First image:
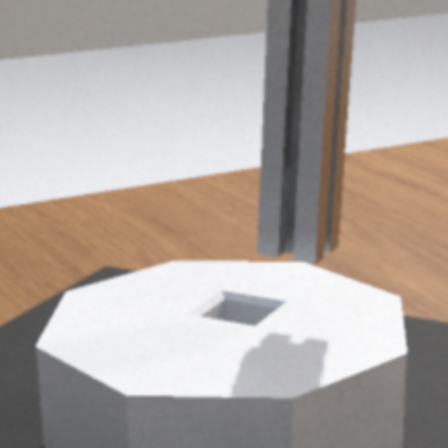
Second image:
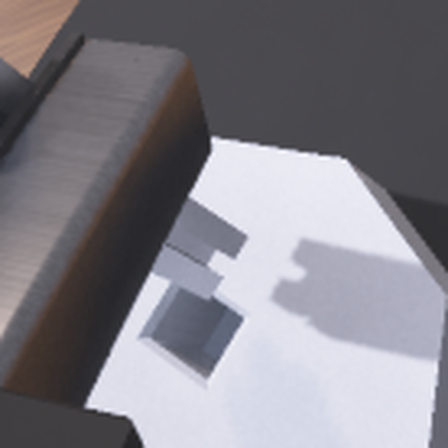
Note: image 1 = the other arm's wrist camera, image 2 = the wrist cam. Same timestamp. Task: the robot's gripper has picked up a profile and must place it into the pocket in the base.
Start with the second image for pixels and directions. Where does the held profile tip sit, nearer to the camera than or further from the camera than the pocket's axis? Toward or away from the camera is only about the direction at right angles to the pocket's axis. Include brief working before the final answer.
The second image: tip at [199, 248], pocket at [193, 327]
The first image: tip at [298, 250], pocket at [237, 307]
Let g be the gap along the axis, d the offset away from the second image's camera, and s the offset downward in the second image
s ≈ -10.5 mm
In the second image it looks 1.5 mm out along the axis: 0.41 g + 0.91 d + 0.07 s = 1.5
In the first image it looks 9.1 mm out along the axis: 0.93 g + 0.36 d + 0.07 s = 9.1
Solving: g = 11.7 mm, d = -2.8 mm
Answer: nearer
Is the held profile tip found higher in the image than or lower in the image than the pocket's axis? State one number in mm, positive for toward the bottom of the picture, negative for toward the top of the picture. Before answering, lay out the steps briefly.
Tip at [199, 248], pocket at [193, 327]
Gap along the axis ≈ 11.7 mm
Pushed straight in, it lands at [232, 262]
Its miss has a component of 74.3 px toward the top of the picture
Scale that way ≈ 7.05 px/mm
Offset = 74.3 / 7.05 = 10.5 mm
Answer: -10.5
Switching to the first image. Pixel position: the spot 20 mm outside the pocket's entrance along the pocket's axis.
[236, 192]
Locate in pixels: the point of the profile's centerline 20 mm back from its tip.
[305, 127]
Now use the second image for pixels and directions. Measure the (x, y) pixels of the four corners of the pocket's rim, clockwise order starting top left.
[183, 275], [242, 317], [204, 379], [146, 336]
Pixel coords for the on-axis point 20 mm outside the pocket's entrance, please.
[129, 309]
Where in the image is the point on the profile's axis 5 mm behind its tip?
[184, 239]
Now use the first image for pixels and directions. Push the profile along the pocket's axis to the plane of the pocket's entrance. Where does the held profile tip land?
[297, 317]
